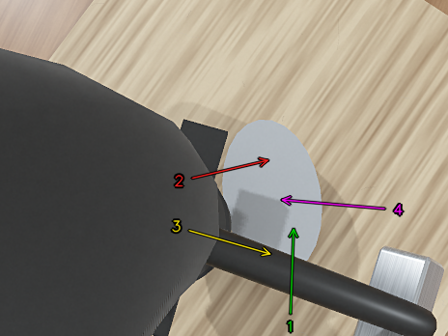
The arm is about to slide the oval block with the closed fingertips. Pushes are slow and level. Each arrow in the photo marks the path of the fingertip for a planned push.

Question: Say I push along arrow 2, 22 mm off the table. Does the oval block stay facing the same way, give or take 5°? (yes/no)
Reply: no
